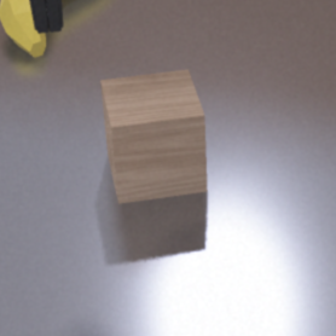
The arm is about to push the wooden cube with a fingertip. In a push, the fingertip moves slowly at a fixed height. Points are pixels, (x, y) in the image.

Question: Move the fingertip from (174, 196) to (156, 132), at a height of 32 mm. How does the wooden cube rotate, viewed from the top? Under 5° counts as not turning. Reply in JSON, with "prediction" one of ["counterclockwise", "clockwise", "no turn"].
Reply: {"prediction": "no turn"}
